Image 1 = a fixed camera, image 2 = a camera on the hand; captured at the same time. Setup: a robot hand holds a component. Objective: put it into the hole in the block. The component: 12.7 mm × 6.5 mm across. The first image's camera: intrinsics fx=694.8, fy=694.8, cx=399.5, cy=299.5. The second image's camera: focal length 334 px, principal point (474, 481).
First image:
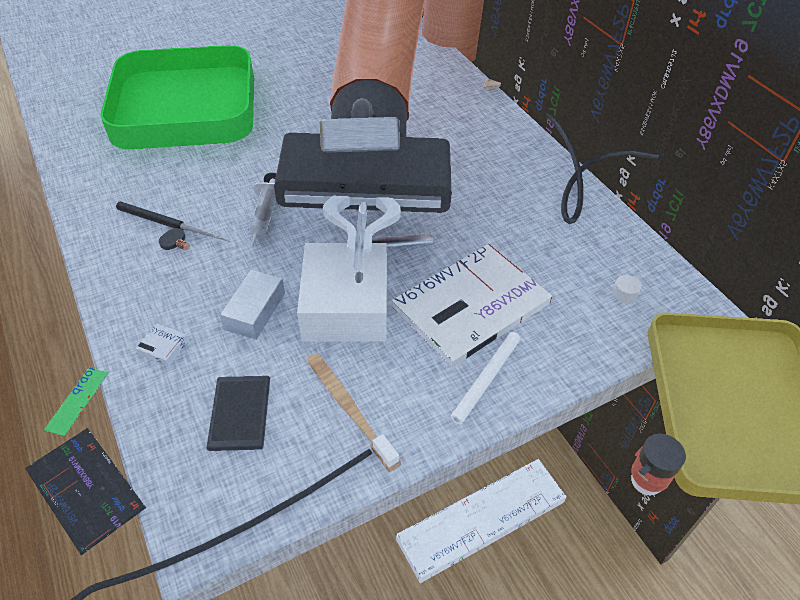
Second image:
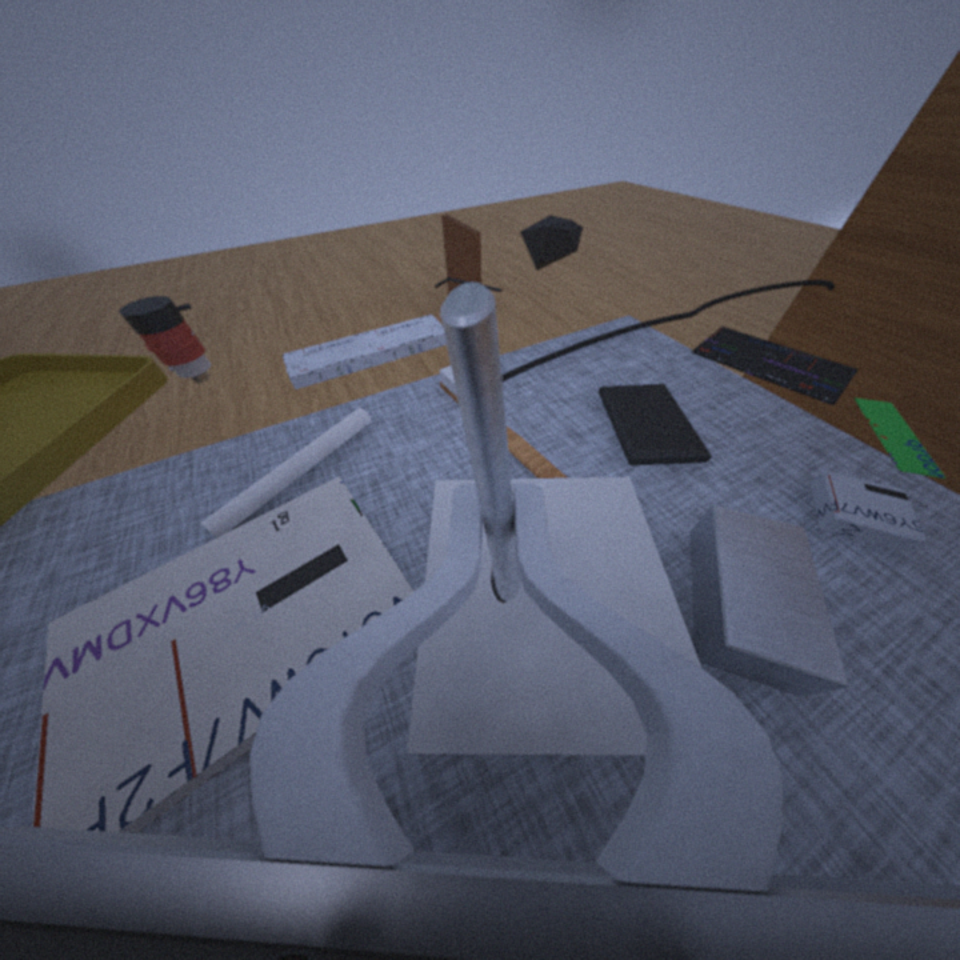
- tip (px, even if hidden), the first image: (357, 265)
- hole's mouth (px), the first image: (358, 276)
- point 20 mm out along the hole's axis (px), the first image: (358, 260)
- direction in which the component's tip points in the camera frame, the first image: [-0.11, 0.59, 0.80]
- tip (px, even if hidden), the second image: (507, 579)
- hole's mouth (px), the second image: (502, 580)
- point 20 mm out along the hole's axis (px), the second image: (504, 547)
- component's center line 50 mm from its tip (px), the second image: (486, 429)
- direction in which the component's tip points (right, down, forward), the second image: [0.14, 0.68, 0.72]
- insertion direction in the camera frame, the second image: [0.04, 0.64, 0.77]
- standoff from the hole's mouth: 10 mm
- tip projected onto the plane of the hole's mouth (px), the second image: (506, 592)
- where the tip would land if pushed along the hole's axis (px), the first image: (357, 273)

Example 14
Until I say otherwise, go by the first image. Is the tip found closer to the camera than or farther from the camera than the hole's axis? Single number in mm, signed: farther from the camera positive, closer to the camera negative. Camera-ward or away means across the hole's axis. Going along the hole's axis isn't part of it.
4

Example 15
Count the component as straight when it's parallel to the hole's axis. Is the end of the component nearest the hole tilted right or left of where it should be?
left

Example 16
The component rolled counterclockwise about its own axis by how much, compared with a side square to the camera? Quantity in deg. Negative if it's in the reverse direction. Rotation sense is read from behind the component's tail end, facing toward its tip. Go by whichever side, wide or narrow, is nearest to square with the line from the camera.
1.1

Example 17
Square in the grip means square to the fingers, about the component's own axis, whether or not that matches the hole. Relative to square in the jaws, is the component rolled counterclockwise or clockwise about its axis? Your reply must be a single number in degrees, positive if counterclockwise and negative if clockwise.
-0.1

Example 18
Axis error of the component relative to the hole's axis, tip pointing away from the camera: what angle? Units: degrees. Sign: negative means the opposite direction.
4.5
